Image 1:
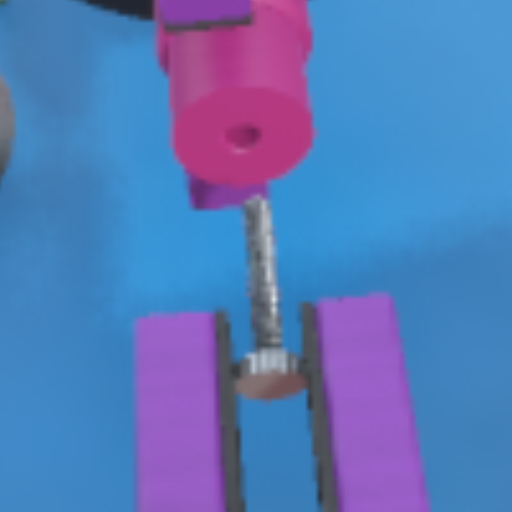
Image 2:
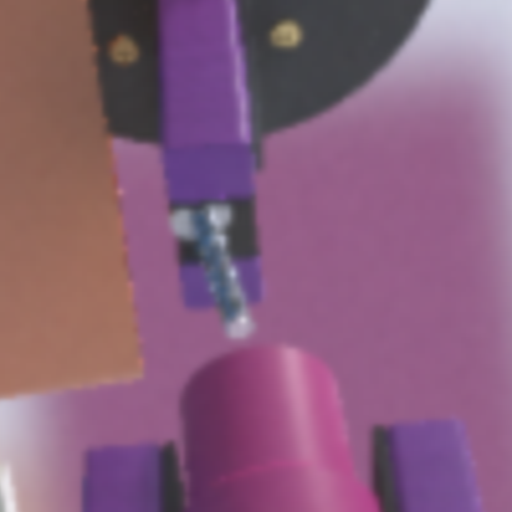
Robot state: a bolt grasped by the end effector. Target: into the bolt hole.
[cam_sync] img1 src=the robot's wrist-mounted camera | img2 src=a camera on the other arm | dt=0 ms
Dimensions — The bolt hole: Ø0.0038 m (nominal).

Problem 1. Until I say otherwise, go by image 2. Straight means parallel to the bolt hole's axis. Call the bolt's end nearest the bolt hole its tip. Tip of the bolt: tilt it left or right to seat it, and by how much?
Left by 8°
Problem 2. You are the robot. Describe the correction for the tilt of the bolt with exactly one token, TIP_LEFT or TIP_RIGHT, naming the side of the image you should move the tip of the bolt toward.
TIP_LEFT
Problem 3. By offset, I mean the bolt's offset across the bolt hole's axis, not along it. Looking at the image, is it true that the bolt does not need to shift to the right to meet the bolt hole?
No
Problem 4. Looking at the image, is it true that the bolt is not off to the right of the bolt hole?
Yes
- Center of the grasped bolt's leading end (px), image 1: (256, 204)
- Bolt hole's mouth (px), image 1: (242, 138)
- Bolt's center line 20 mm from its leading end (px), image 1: (270, 377)
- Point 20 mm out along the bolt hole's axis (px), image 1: (255, 282)
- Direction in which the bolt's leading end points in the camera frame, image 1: [-0.04, -0.88, 0.48]
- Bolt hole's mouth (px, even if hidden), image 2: (258, 400)
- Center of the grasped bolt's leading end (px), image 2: (239, 329)
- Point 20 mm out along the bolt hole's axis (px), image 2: (237, 263)
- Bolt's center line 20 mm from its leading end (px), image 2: (199, 211)
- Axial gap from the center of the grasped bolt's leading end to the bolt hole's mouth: 9 mm
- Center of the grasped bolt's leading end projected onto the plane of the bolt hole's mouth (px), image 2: (249, 395)
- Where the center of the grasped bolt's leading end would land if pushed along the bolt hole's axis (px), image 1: (250, 142)
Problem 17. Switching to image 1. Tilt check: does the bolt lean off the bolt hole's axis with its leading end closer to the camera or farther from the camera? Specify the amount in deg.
Closer, 8°
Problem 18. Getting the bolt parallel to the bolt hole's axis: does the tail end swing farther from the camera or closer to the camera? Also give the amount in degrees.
Closer, 8°
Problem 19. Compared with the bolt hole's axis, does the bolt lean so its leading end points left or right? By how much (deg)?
Right, 1°
